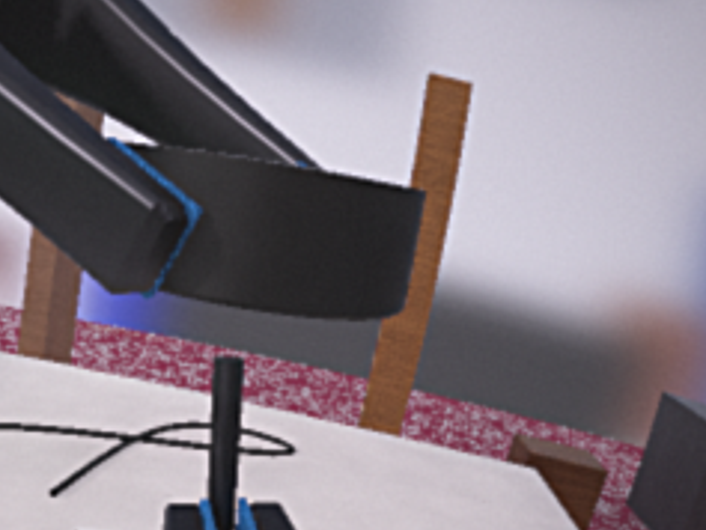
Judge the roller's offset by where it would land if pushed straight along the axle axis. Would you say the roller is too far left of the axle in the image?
No
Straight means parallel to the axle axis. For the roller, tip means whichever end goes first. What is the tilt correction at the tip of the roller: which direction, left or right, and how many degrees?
Right, 7°
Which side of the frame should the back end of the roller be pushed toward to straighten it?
Left
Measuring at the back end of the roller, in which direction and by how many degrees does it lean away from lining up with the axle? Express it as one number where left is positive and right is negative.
-7°
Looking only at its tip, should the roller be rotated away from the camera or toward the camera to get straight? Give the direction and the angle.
Toward the camera, 3°
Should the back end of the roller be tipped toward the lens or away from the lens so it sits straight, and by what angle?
Away from the lens, 3°
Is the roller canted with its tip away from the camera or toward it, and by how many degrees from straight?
Tip away from the camera, 3°
